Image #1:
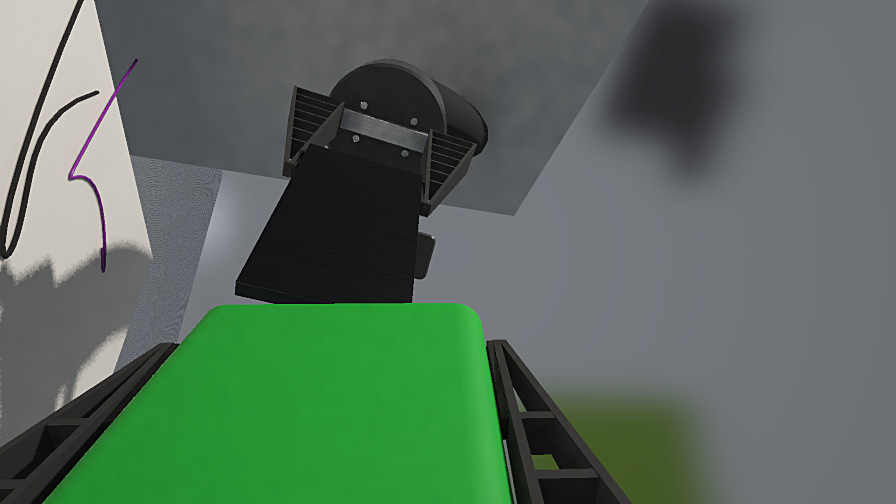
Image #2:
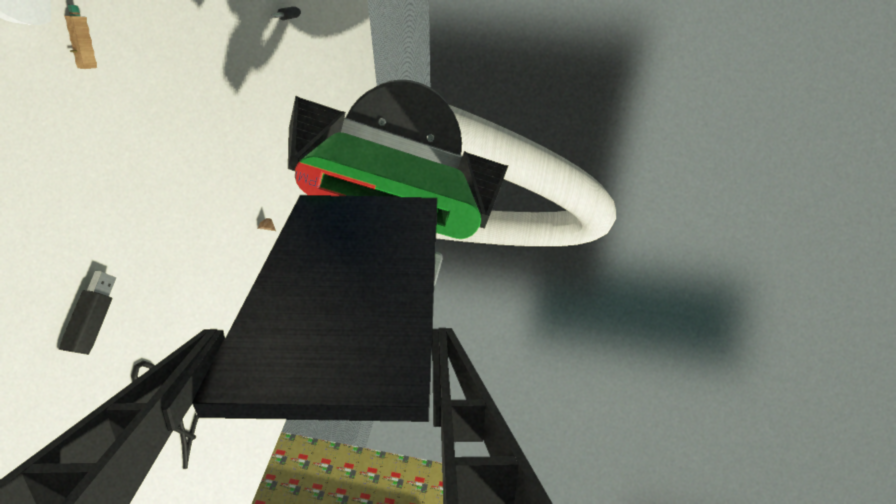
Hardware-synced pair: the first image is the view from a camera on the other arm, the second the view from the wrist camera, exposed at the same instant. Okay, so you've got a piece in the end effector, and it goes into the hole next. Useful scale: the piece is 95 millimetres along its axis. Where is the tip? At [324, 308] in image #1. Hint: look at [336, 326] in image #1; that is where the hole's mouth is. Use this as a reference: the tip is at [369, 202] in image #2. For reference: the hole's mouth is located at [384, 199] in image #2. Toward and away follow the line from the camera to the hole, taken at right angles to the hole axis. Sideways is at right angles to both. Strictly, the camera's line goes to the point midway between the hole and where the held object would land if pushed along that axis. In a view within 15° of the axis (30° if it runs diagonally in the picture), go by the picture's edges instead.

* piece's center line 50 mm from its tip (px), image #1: [350, 218]
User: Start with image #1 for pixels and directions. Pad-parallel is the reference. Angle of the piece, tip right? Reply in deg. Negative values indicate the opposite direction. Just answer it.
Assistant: +2
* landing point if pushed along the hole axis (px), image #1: [316, 327]
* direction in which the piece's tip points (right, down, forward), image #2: [0.00, -0.58, 0.81]
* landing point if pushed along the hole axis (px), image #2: [371, 195]
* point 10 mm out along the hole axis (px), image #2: [383, 206]
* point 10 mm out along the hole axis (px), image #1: [342, 309]
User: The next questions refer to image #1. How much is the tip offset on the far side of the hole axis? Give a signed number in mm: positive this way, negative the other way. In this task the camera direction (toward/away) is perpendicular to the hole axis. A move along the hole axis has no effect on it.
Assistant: +2
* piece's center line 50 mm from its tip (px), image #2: [346, 284]
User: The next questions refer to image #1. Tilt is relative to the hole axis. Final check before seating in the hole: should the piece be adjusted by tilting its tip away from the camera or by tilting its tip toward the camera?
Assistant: It should be adjusted by tilting its tip 14° toward the camera.
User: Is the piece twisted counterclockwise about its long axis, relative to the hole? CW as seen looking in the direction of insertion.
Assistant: yes
